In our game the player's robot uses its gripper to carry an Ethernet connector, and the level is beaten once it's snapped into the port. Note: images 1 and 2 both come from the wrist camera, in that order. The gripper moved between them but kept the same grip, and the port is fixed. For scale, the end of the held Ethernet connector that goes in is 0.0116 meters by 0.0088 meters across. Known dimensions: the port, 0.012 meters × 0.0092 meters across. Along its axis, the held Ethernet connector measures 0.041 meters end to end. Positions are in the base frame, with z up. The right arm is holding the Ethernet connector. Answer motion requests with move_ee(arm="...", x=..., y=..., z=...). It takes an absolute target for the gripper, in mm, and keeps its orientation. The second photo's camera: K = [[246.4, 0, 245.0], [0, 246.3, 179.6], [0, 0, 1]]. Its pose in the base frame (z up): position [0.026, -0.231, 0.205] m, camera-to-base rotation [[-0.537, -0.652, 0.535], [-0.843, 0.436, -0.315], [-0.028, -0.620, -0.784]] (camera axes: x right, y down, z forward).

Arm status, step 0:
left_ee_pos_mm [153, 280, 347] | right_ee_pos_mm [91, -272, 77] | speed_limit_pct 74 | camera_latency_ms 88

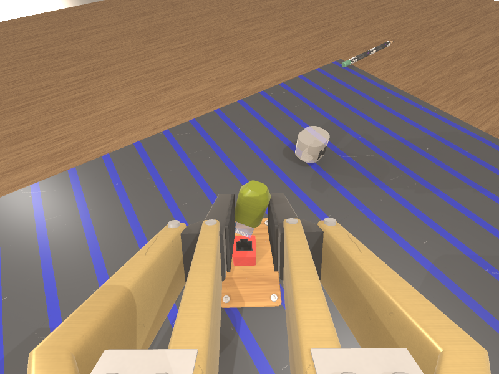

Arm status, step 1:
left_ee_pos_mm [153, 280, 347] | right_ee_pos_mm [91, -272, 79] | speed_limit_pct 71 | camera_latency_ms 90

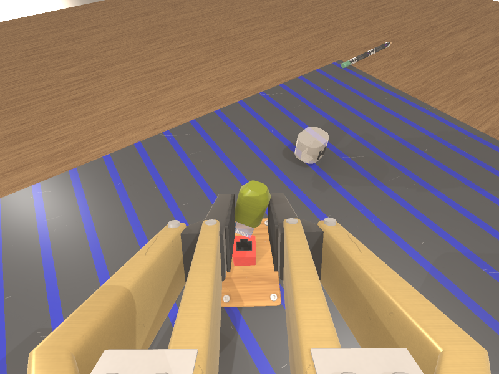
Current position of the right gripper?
[91, -272, 79]
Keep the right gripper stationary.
move_ee(arm="right", x=91, y=-272, z=79)
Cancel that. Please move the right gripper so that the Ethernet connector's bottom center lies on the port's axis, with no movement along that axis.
move_ee(arm="right", x=98, y=-276, z=79)
